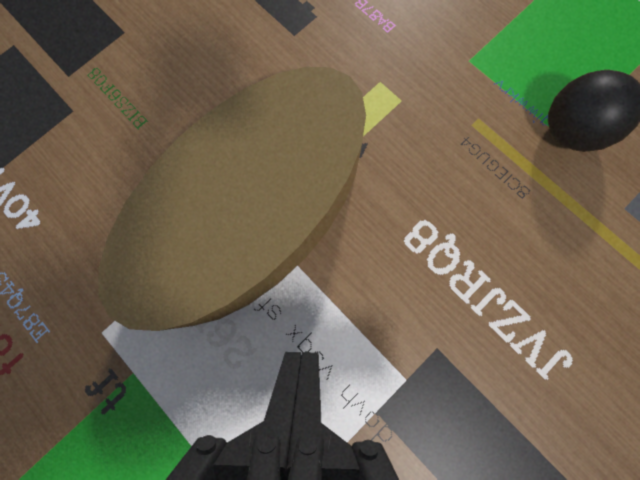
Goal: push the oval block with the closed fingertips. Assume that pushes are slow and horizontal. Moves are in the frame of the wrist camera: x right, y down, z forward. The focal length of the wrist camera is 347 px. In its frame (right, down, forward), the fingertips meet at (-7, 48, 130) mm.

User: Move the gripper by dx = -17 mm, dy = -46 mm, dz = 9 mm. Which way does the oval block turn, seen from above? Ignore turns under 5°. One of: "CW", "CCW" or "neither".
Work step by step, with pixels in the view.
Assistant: The push goes from (301, 369) to (260, 246).
In the view, it goes mostly up.
The center of mass is at (246, 202).
The push's line passes through the center of mass.
Pushing up, through the center of mass, slides it with almost no turn.
Answer: neither

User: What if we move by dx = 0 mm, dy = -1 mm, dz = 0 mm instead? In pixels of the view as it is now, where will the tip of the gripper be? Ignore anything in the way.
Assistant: (301, 365)

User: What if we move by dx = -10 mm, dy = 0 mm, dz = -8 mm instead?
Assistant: (270, 378)

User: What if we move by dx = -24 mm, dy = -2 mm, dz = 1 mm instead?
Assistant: (237, 362)

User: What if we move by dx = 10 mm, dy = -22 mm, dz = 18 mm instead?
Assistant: (328, 301)

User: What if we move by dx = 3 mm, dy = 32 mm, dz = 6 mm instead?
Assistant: (310, 446)
